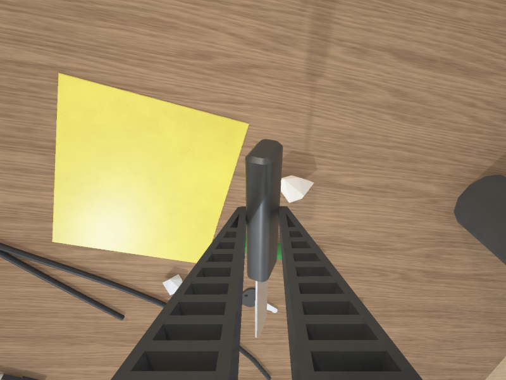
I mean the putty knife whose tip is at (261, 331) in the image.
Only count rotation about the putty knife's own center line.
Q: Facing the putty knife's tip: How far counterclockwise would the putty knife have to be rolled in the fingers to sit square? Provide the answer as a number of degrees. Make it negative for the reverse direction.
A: -21
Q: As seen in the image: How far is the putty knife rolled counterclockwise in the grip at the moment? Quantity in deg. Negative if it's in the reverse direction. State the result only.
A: -21
